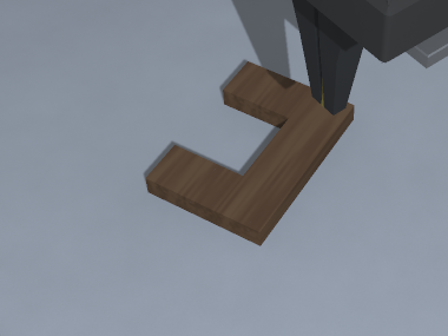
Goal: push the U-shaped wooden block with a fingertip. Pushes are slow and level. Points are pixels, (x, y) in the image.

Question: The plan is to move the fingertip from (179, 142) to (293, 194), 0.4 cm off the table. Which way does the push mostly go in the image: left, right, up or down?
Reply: right

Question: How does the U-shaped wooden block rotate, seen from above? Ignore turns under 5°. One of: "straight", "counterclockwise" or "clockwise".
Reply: counterclockwise
